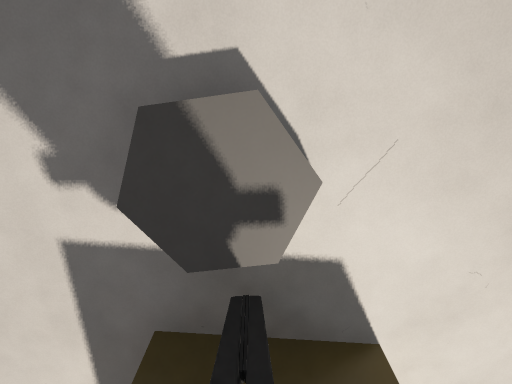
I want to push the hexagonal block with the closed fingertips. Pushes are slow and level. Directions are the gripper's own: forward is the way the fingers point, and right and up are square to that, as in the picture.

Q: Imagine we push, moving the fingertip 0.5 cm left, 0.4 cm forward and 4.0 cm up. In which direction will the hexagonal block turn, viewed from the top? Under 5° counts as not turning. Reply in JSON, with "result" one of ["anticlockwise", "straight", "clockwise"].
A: {"result": "straight"}

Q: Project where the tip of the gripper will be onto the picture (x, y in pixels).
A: (230, 234)

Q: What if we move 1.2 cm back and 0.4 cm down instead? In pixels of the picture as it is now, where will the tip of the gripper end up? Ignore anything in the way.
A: (246, 328)

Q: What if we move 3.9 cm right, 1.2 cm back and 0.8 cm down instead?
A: (327, 331)
